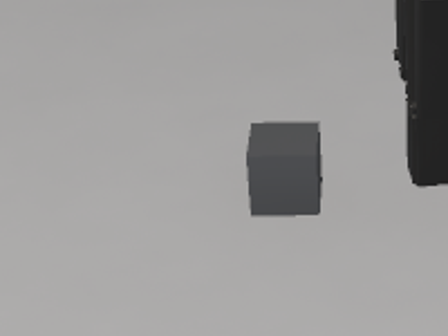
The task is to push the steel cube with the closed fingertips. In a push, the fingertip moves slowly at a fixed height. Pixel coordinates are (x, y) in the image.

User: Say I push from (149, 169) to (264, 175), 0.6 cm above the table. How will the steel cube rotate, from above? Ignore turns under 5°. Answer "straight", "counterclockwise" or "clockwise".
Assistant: clockwise
